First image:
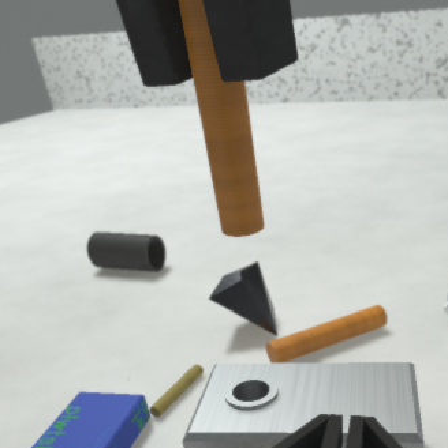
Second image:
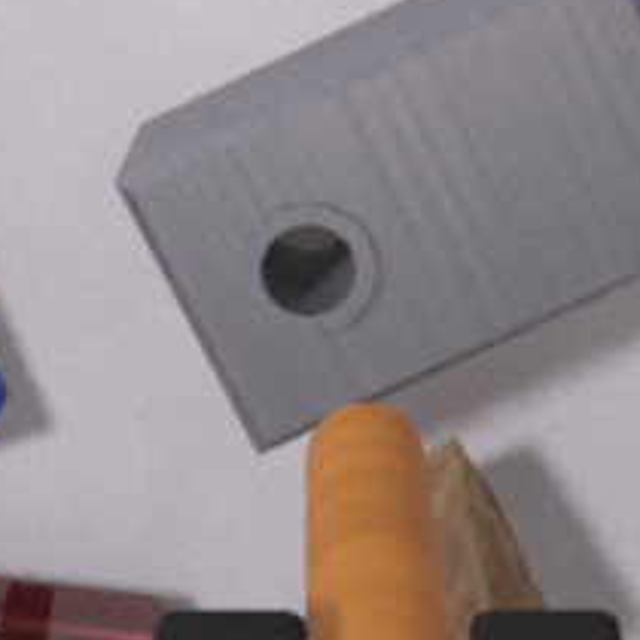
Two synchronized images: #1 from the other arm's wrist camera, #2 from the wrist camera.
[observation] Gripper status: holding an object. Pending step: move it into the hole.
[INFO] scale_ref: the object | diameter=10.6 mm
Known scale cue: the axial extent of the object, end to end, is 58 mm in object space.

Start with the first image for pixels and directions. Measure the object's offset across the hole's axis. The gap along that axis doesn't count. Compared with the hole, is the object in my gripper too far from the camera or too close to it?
It's too close to the camera.

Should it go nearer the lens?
No

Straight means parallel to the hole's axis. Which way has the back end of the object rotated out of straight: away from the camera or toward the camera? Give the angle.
Toward the camera, 2°

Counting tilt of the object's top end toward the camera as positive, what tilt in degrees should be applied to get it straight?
-2°

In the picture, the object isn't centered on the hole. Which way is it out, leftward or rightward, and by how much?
Rightward, 4 mm

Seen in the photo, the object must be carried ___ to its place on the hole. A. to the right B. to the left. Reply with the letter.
B

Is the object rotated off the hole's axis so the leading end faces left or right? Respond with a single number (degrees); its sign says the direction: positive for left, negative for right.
-1

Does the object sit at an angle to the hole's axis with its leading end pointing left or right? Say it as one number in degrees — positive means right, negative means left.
1
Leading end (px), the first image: (243, 228)
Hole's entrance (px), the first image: (251, 390)
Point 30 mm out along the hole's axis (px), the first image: (236, 300)
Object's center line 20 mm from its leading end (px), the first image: (228, 140)
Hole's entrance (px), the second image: (308, 270)
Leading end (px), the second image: (364, 458)
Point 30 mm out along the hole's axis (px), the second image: (305, 370)
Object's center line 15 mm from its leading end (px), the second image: (371, 551)
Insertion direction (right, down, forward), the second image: [-0.04, -0.17, 0.98]
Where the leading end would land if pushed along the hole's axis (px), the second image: (354, 268)
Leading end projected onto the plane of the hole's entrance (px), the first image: (266, 394)

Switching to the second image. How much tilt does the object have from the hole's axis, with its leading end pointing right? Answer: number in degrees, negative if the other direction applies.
0

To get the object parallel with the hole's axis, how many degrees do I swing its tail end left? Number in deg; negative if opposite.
0
